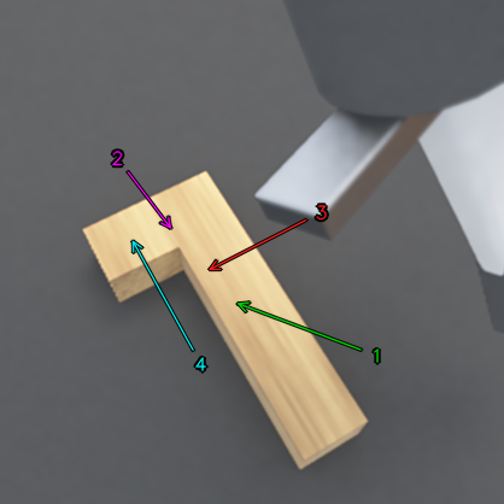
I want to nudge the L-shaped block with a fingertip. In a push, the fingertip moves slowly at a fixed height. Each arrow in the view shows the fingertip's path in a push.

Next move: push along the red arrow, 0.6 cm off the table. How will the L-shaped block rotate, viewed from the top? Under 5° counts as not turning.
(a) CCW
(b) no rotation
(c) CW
a
